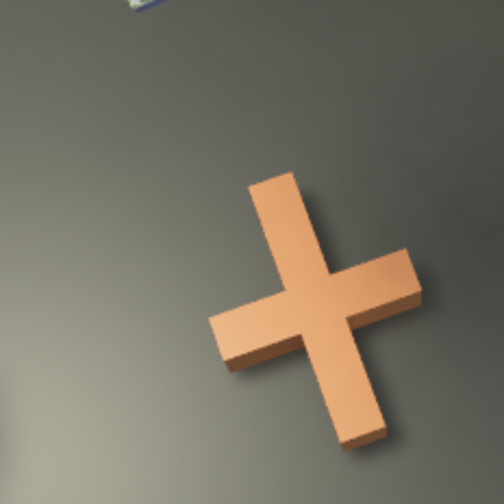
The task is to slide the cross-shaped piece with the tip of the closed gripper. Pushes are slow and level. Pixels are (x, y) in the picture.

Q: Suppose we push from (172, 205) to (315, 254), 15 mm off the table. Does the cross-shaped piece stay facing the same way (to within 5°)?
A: No.
